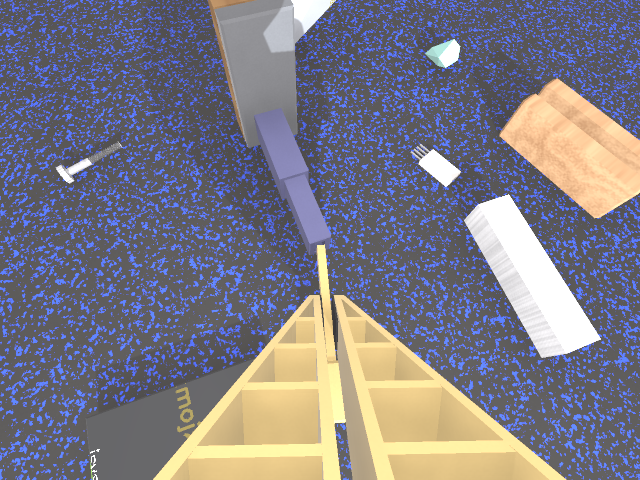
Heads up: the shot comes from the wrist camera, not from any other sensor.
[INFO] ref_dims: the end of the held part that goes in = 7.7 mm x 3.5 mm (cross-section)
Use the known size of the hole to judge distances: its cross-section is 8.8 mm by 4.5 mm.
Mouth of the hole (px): (320, 246)
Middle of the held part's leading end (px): (320, 248)
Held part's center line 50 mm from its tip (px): (331, 366)
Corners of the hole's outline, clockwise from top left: (315, 244), (325, 240), (324, 248), (315, 251)
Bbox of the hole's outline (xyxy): [315, 240, 325, 251]
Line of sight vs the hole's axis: 70.1°
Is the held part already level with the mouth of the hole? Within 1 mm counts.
Yes
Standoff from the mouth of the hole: 0.7 mm
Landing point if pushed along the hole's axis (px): (319, 246)
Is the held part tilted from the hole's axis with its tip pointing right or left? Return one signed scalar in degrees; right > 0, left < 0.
+16.1
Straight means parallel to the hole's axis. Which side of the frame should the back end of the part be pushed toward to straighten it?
Right
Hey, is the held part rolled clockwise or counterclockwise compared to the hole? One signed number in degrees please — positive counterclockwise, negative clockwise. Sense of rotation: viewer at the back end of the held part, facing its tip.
0.0
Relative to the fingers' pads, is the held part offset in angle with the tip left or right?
Left
